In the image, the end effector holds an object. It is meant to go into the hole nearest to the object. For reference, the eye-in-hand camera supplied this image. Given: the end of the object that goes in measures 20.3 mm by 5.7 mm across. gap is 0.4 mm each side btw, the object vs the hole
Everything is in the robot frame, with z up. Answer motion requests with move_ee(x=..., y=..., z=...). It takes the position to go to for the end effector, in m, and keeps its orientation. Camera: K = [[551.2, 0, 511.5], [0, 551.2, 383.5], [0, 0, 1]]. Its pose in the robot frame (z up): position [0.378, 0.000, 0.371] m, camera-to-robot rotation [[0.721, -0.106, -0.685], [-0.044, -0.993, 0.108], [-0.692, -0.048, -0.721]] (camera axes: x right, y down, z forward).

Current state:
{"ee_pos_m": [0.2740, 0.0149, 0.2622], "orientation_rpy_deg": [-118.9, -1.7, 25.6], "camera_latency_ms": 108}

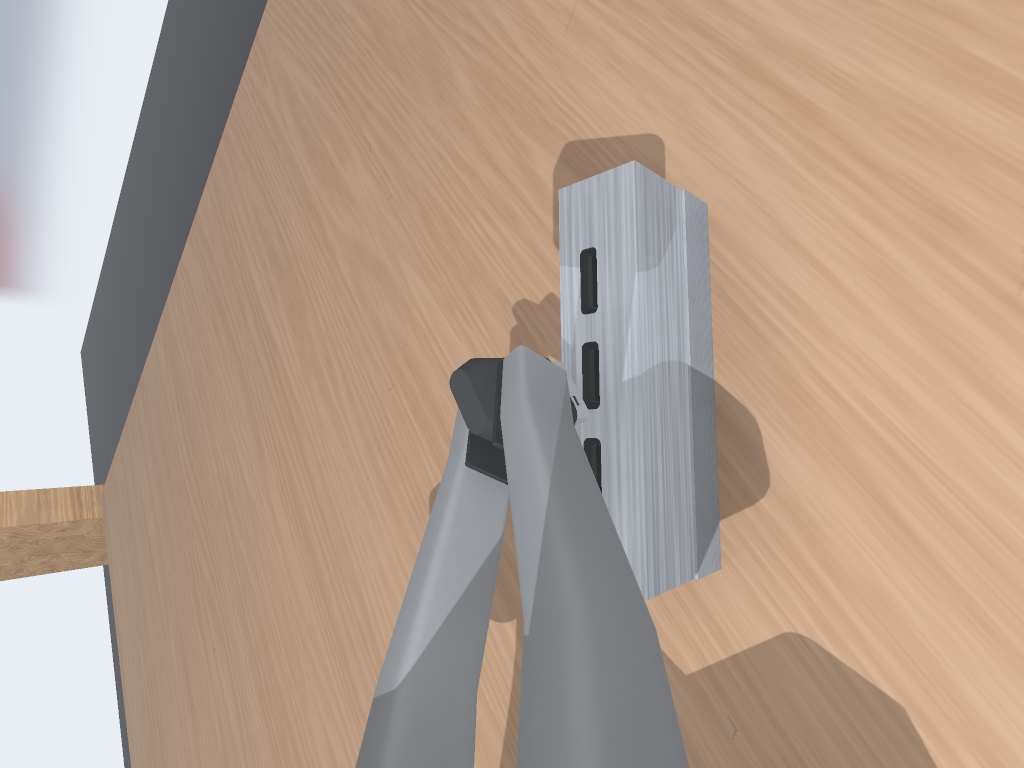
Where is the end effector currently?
[0.2740, 0.0149, 0.2622]
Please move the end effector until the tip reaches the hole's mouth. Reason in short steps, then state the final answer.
Now at [0.2740, 0.0149, 0.2622]
Move by [0.0040, 0.0050, -0.0055]
x: 0.2740 + 0.0040 = 0.2780
y: 0.0149 + 0.0050 = 0.0199
z: 0.2622 - 0.0055 = 0.2567
Final answer: move_ee(x=0.2780, y=0.0199, z=0.2567)
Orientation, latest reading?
[-118.9, -1.7, 25.6]
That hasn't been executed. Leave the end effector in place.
move_ee(x=0.2740, y=0.0149, z=0.2622)
